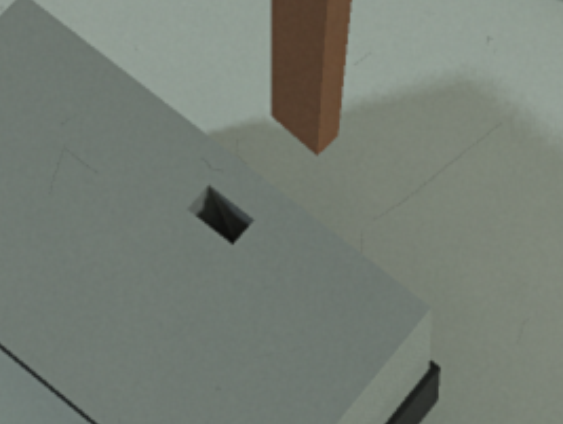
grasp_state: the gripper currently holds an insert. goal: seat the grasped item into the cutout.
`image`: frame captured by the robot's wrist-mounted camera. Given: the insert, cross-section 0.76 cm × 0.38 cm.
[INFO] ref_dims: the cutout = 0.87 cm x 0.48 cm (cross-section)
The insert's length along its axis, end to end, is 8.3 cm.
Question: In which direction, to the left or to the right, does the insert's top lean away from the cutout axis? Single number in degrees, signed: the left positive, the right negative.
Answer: -7
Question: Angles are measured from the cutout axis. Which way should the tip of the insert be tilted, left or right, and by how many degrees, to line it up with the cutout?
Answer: Right, 7 degrees
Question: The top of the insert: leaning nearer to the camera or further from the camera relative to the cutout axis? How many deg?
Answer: 2 degrees further
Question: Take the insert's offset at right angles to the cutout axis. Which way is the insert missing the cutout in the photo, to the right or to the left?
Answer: It's missing it to the right.
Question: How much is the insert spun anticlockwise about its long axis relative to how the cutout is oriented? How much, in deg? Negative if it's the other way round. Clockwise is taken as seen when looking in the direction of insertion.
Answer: -3
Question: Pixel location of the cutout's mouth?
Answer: x=220, y=214
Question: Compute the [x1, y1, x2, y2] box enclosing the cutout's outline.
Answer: [186, 184, 254, 245]
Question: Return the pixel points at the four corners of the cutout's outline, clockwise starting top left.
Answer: x=208, y=184, x=254, y=220, x=232, y=245, x=186, y=209
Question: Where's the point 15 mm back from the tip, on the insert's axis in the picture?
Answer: x=307, y=68
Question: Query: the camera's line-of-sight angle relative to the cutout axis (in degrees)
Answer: 19
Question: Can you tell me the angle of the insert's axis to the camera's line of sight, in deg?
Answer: 26
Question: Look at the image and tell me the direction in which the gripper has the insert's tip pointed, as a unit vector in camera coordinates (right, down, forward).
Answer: [-0.13, 0.35, 0.93]
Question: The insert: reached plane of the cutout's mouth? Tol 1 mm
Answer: no
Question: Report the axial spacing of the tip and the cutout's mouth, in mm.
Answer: 34.1
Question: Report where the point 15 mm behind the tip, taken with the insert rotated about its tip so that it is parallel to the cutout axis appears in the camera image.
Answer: x=294, y=77
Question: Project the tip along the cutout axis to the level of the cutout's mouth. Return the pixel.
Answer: x=322, y=211
